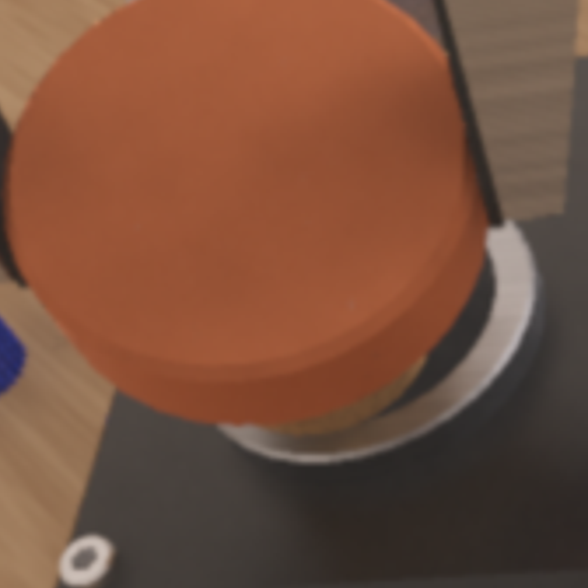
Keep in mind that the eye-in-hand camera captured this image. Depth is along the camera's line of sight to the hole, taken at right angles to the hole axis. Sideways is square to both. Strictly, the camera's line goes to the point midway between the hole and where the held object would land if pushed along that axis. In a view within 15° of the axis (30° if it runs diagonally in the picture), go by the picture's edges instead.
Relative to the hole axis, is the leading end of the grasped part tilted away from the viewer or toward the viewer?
away
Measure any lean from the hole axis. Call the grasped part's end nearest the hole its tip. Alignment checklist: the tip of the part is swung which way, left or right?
left
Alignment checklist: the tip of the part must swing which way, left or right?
right
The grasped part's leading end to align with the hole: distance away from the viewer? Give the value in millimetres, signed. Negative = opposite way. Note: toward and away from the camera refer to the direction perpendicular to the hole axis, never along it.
2.3
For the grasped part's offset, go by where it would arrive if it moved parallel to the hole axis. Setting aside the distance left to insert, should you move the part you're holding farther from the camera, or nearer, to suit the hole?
Farther
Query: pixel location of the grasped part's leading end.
(310, 320)
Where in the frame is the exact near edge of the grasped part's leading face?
(364, 420)
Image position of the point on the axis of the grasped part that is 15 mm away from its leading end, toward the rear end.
(274, 241)
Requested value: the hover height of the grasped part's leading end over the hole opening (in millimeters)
4.2 mm
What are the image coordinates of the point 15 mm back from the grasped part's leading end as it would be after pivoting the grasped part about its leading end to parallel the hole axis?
(246, 214)
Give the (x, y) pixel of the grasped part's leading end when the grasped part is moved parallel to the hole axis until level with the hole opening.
(326, 347)
